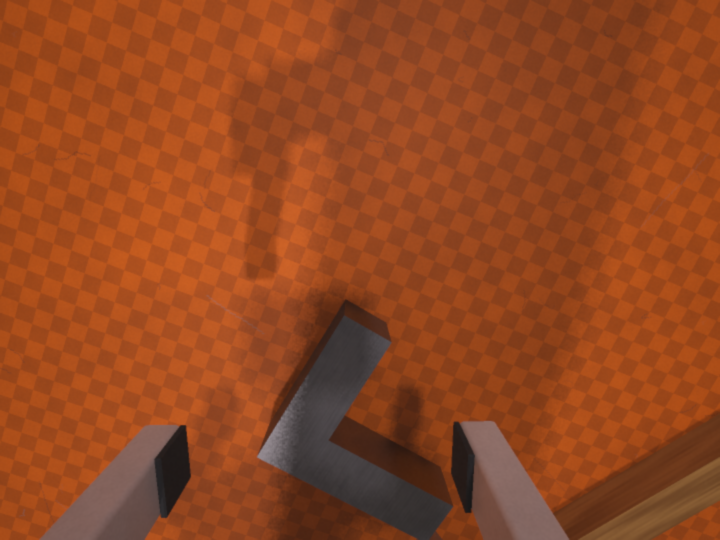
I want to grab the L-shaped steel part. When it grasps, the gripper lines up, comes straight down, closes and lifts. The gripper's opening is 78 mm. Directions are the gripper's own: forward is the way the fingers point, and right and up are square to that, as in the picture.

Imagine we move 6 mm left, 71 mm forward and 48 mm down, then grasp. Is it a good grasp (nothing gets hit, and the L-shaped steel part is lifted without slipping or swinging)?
Yes

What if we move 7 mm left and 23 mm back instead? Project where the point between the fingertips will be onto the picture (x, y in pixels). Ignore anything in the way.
[282, 511]

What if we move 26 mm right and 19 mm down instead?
[407, 502]

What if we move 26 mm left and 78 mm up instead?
[213, 181]

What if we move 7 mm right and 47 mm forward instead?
[347, 376]

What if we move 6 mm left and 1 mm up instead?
[302, 447]

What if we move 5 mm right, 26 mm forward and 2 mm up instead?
[342, 399]

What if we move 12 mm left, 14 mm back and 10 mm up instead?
[268, 449]
